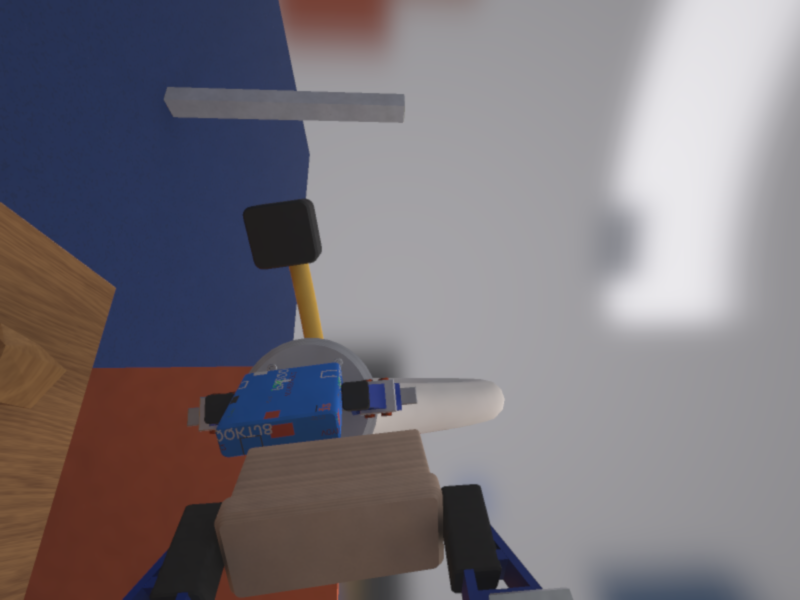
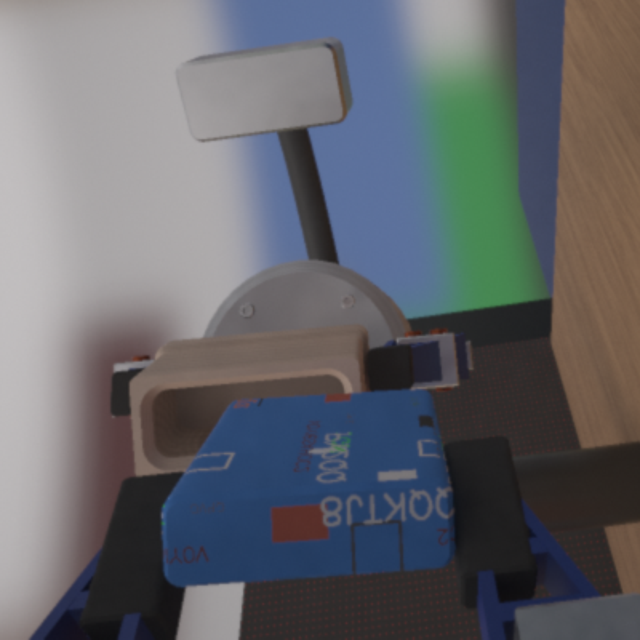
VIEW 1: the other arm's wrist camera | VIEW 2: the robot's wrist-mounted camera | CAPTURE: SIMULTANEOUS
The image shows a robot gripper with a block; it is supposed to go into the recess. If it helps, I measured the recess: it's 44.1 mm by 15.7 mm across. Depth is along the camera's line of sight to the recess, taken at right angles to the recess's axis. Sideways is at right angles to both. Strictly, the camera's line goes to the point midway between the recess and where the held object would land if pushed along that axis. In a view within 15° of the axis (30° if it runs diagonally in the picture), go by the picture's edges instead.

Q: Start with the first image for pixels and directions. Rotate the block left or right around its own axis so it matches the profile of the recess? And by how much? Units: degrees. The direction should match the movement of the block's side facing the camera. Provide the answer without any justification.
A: right, 2 degrees
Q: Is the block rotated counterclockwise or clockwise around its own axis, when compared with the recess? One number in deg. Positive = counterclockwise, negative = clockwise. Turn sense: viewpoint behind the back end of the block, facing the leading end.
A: -2
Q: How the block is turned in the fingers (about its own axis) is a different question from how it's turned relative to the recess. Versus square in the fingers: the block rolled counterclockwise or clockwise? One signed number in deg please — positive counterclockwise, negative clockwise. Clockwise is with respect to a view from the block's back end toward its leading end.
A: -3
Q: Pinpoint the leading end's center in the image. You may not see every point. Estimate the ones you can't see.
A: (279, 435)
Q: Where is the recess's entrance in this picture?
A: (338, 470)
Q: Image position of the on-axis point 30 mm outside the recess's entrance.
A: (341, 415)
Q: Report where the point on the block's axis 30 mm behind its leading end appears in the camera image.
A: (291, 391)
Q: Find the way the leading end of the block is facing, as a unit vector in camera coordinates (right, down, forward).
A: [0.11, 0.29, -0.95]
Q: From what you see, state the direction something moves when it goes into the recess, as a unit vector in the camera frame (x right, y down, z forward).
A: [0.11, 0.29, -0.95]
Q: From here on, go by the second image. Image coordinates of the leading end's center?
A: (331, 425)
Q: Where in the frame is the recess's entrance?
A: (248, 419)
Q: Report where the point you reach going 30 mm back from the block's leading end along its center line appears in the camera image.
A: (316, 501)
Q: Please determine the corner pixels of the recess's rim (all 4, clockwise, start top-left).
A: (147, 393), (342, 375), (347, 444), (152, 463)
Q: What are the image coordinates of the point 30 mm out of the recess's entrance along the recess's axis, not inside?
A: (213, 483)
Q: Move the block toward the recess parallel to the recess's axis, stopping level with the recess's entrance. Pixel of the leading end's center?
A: (338, 395)
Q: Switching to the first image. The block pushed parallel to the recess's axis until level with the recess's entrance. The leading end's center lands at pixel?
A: (269, 469)
